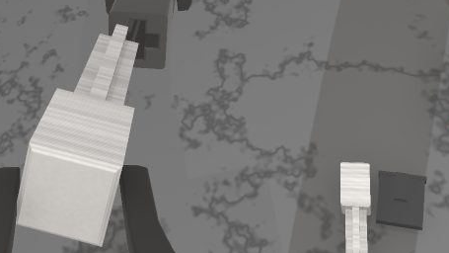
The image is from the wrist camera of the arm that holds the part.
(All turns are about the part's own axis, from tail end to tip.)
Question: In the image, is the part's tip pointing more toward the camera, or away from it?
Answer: Away

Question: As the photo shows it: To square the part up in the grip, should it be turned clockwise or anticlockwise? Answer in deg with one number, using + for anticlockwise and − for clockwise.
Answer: 12

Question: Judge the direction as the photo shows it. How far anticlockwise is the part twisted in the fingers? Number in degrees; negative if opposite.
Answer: -12
